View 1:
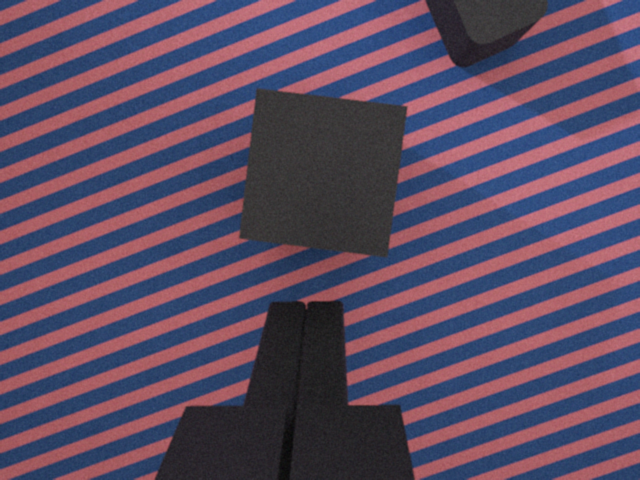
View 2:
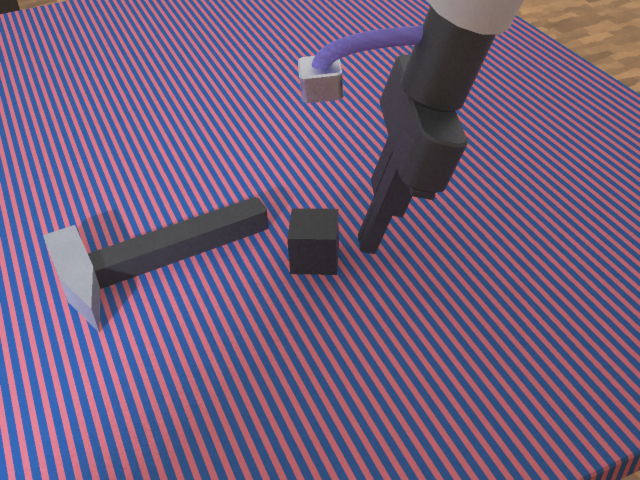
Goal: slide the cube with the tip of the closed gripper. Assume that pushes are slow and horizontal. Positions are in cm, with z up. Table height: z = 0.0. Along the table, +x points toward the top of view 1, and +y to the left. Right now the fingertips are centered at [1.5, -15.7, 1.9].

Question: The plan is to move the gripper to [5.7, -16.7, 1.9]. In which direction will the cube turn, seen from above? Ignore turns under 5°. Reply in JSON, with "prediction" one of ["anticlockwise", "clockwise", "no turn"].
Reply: {"prediction": "anticlockwise"}

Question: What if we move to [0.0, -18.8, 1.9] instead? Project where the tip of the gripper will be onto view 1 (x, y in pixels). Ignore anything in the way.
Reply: [398, 364]

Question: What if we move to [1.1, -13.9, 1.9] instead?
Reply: [254, 331]

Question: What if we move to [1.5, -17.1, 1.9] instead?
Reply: [346, 319]

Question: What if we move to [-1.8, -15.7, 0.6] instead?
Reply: [309, 399]
